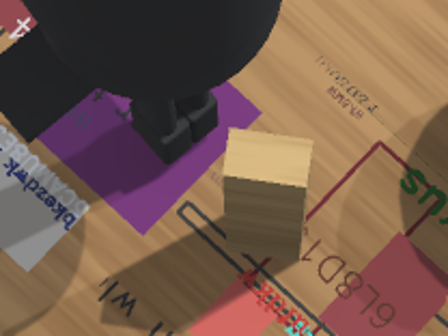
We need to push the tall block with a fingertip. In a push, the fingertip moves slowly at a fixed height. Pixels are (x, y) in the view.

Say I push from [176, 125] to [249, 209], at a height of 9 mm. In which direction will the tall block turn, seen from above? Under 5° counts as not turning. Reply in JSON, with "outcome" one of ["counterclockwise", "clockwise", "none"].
{"outcome": "counterclockwise"}
